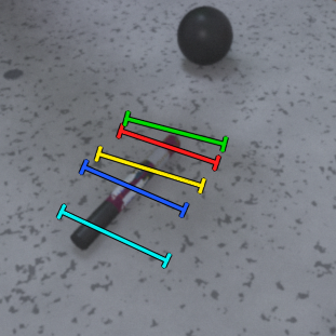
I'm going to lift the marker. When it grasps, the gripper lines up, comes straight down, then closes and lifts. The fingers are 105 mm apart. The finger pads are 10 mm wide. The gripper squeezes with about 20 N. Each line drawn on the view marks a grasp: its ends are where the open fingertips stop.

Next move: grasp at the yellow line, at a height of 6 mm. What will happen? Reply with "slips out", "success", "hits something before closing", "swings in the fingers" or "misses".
success
